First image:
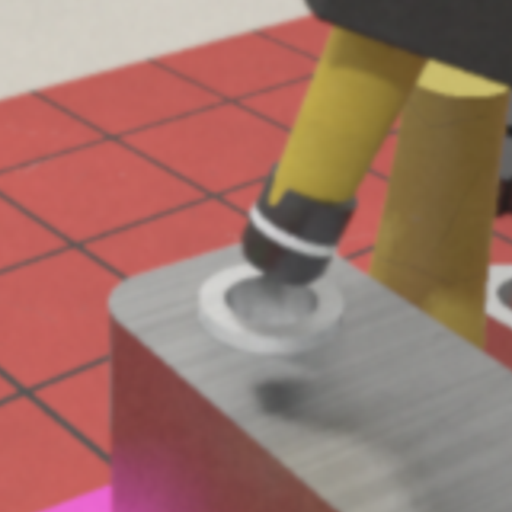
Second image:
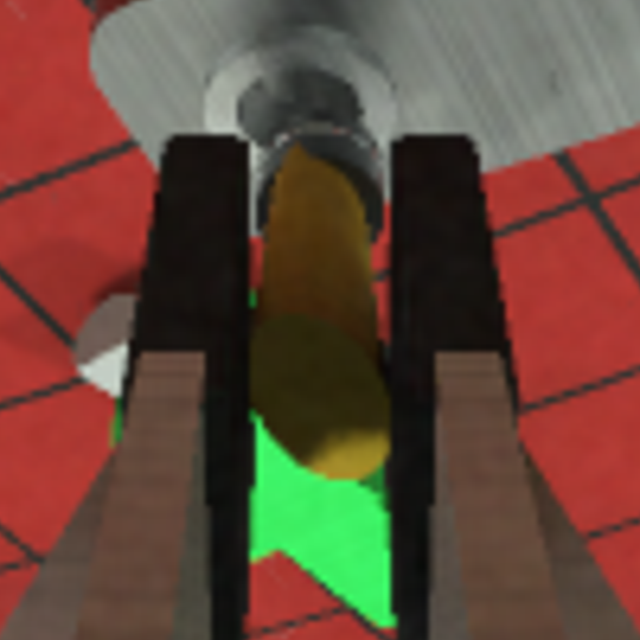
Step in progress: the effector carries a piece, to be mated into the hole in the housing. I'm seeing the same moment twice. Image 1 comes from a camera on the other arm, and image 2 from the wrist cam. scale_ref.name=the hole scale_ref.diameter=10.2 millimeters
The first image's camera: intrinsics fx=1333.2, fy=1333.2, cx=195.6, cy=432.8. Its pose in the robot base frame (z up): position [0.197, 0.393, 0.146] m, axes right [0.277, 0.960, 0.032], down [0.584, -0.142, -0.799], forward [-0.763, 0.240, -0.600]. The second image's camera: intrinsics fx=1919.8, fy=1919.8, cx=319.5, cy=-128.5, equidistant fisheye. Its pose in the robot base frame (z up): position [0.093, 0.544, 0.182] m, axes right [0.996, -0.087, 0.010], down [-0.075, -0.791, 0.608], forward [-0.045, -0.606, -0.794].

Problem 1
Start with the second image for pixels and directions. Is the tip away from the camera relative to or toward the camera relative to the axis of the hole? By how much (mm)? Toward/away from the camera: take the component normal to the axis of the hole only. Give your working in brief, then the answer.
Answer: The second image: tip at (320, 158), hole at (299, 113)
The first image: tip at (277, 265), hole at (271, 299)
Let g be the gap along the axis, d the offset away from the second image's camera, and s the offset to the right in the second image
s ≈ 1.6 mm
In the second image it looks 3.6 mm out along the axis: 0.7 g + 0.71 d - 0.01 s = 3.6
In the first image it looks 3.5 mm out along the axis: 0.86 g - 0.14 d - 0.49 s = 3.5
Solving: g = 5.0 mm, d = 0.2 mm
Final answer: Away, 0.2 mm

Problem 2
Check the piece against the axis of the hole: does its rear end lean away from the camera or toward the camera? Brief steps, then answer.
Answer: Tip at (320, 158)
30 mm back along its center line: (320, 359)
If it were straight, that would be at (324, 475)
The difference has a component of 93.0 px toward the camera
At about 8.9 px/mm, that's 93.0 / 8.9 = 10.4 mm
Its rear end leans asin(10.4 / 30) = 20° that way, so its tip points away from the camera
Final answer: Toward
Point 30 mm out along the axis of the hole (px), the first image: (292, 22)
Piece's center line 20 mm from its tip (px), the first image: (360, 88)
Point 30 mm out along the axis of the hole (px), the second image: (300, 415)
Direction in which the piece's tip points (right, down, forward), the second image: [0.00, -0.29, 0.96]
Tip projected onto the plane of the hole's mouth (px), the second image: (319, 113)
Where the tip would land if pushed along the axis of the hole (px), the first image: (274, 306)

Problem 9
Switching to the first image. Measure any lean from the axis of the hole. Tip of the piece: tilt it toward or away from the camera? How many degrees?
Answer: Away, 6°

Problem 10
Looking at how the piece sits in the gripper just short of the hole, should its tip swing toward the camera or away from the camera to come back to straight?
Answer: Its tip should swing 6° away from the camera.
